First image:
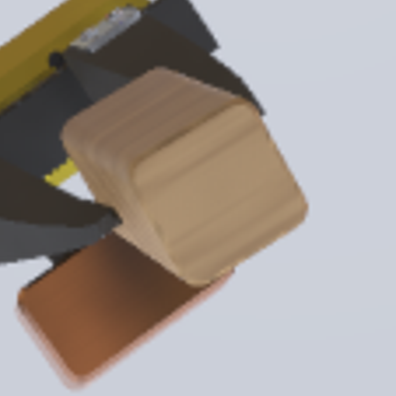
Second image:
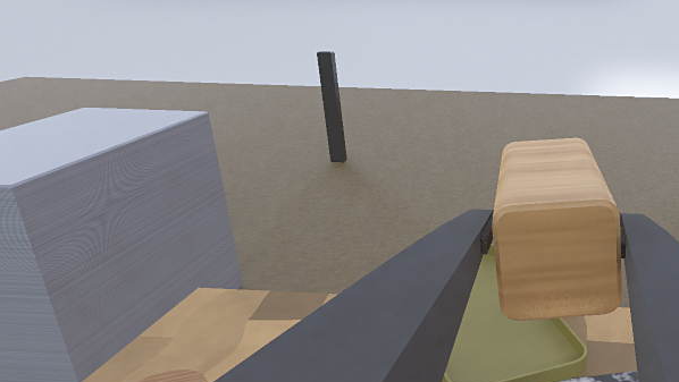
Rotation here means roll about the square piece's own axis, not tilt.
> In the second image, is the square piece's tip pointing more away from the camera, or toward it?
Away
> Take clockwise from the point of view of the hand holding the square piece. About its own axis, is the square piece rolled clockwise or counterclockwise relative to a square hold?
Counterclockwise
